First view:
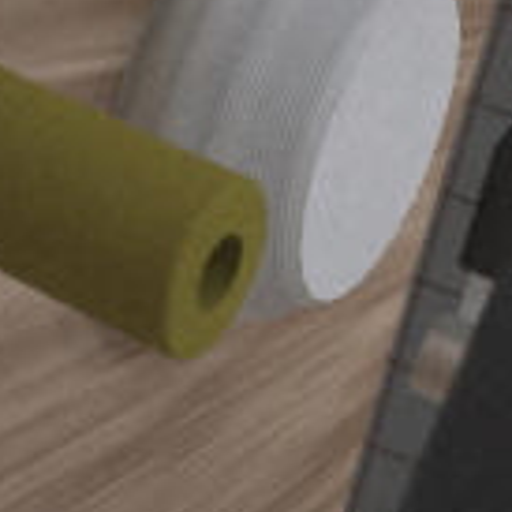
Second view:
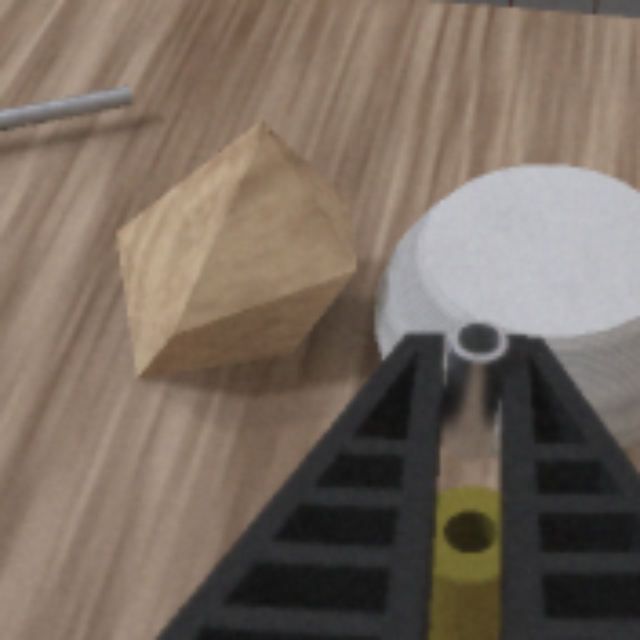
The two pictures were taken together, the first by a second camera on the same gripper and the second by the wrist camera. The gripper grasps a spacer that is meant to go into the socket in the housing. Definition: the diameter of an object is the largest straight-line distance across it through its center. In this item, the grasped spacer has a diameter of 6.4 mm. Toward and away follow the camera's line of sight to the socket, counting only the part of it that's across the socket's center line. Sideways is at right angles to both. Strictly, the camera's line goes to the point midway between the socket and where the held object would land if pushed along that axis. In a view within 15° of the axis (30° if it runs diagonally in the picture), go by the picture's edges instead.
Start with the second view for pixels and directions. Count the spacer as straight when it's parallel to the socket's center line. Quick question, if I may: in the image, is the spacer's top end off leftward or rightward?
It is off 4.0° rightward.

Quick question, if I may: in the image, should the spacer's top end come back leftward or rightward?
It should come back 4.0° leftward.

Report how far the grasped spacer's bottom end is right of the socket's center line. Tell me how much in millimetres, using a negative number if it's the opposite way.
-1
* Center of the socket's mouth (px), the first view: [220, 272]
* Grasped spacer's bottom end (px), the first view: [430, 351]
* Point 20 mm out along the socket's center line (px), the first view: [446, 372]
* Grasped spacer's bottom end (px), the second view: [465, 439]
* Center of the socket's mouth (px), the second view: [470, 532]
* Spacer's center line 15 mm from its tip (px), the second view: [477, 355]
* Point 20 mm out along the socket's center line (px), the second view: [473, 432]
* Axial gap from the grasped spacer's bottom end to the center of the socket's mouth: 18 mm
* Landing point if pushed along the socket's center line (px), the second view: [463, 529]
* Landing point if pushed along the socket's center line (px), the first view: [224, 260]
